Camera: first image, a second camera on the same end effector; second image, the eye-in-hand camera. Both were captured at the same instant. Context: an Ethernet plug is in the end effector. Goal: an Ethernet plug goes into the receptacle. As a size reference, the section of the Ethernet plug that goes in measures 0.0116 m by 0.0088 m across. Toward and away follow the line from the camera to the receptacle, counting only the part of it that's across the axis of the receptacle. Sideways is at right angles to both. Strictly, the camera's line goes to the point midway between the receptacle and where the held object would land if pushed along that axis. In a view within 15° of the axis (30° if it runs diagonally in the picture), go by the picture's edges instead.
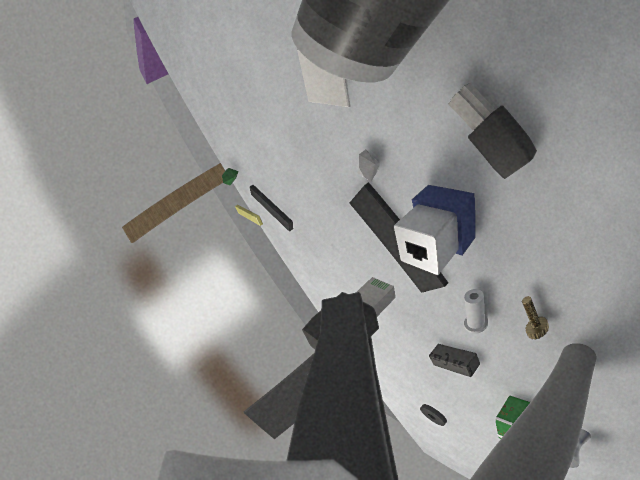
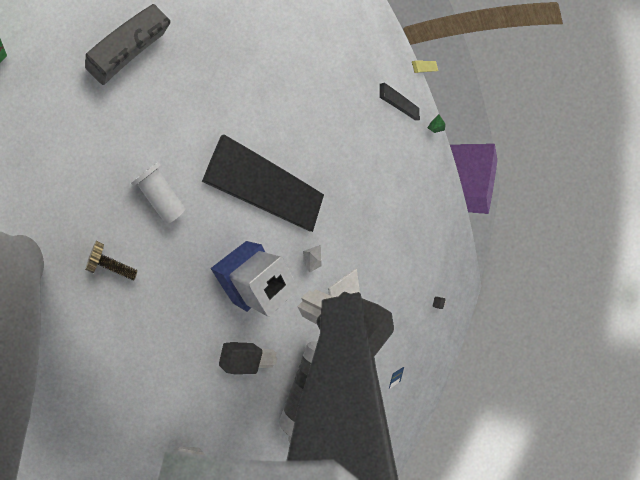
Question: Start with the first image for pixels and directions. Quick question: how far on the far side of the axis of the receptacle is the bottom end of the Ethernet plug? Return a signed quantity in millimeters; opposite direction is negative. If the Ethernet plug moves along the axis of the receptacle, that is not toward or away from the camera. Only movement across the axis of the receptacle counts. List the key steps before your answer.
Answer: The first image: tip at (384, 286), receptacle at (416, 250)
The second image: tip at (308, 302), receptacle at (275, 287)
Let g be the gap along the axis, d the offset away from the first image's camera, and s the offset downward in the first image
s ≈ 1.0 mm
In the first image it looks 20.2 mm out along the axis: 0.8 g + 0.6 d = 20.2
In the second image it looks 1.0 mm across the axis (down is positive): -0.94 d + 0.33 s = 1.0
Solving: g = 25.8 mm, d = -0.7 mm
=> -0.7
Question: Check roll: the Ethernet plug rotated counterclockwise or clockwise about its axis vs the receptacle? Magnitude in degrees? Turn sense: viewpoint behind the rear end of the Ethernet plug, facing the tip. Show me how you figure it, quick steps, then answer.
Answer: Across its tip, its midline runs from (373, 282) to (395, 291)
Matched to the receptacle, that would run from (373, 282) to (395, 291)
So it's rolled about 0°
=> 0 degrees
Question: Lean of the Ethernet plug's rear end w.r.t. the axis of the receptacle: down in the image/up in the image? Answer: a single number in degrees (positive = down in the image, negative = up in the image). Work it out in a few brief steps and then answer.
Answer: Tip at (384, 286)
10 mm back along its center line: (369, 301)
If it were straight, that would be at (368, 302)
The difference has a component of 0.0 px up in the image
At about 2.45 px/mm, that's 0.0 / 2.45 = 0.0 mm
Its rear end leans asin(0.0 / 10) = 0° that way
=> 0
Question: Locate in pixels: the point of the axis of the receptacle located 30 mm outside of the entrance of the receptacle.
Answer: (375, 292)
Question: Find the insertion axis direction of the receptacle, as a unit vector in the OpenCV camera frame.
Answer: [0.73, -0.56, 0.39]
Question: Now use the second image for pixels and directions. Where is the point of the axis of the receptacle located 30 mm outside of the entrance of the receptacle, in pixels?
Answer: (317, 303)
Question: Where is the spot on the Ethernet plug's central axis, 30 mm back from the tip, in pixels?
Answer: (363, 328)
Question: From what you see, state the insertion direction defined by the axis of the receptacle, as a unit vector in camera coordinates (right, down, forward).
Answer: [-0.71, -0.11, 0.69]
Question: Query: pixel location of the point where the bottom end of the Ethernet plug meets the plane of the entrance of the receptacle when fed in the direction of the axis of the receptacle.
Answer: (273, 288)
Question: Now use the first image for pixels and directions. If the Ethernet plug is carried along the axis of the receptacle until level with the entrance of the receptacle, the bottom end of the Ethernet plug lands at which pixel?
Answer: (418, 251)
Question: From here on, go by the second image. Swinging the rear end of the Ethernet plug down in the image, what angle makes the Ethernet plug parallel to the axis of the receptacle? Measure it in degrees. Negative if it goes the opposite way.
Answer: -4
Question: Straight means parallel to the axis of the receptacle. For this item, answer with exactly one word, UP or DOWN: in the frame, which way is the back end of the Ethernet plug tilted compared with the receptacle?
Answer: DOWN
